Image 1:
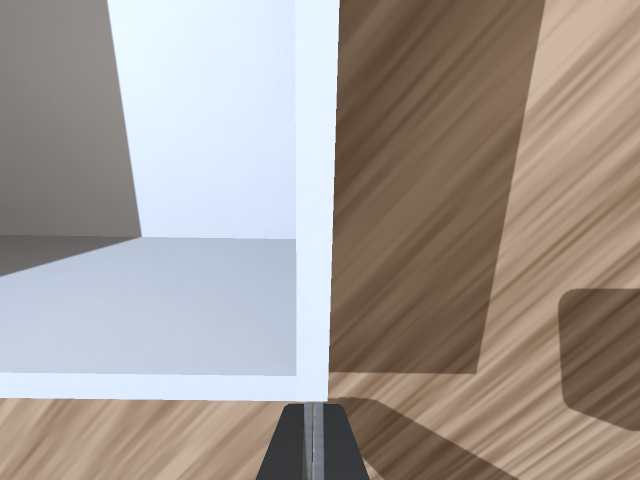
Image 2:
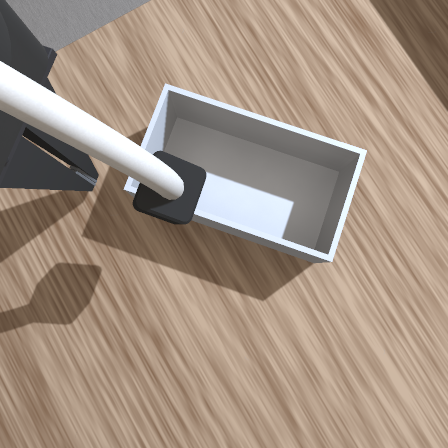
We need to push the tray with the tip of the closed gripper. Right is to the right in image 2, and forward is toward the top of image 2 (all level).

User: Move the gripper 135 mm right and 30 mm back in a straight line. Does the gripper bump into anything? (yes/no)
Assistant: yes
